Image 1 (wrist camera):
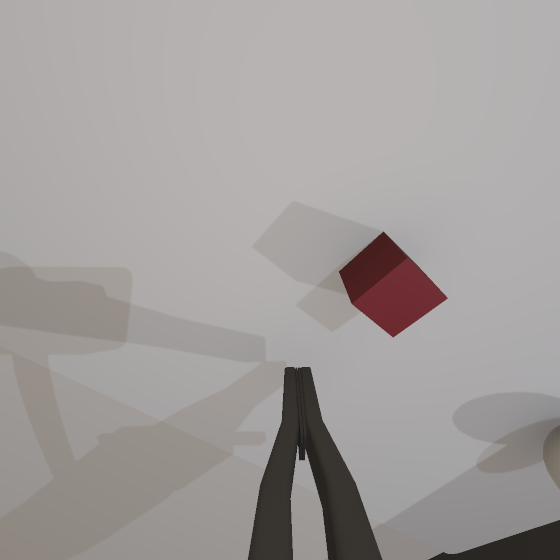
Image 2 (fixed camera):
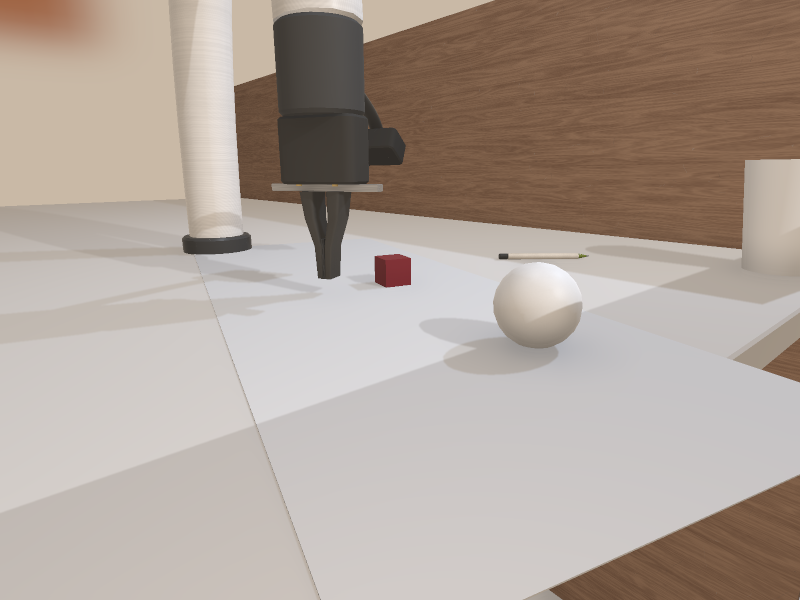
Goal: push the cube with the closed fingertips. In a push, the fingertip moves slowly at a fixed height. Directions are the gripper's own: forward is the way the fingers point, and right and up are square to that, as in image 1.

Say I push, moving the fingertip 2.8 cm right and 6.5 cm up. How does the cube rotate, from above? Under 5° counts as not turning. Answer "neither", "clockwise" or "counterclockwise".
clockwise
